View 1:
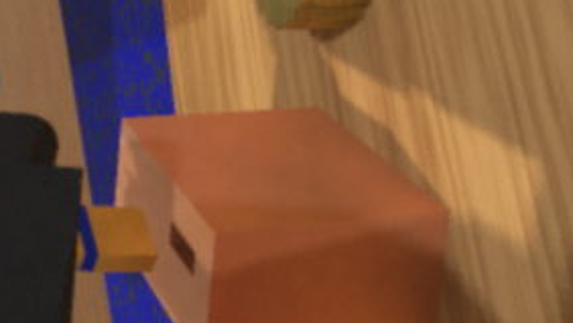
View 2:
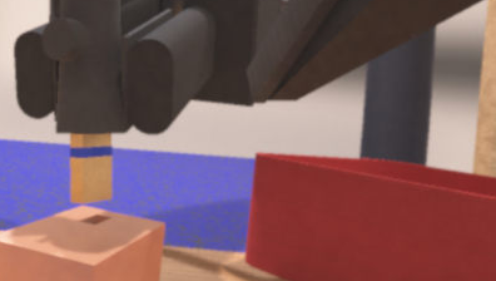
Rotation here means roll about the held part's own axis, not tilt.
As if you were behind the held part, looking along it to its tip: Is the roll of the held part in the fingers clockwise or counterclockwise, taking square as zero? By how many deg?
Clockwise, 17°
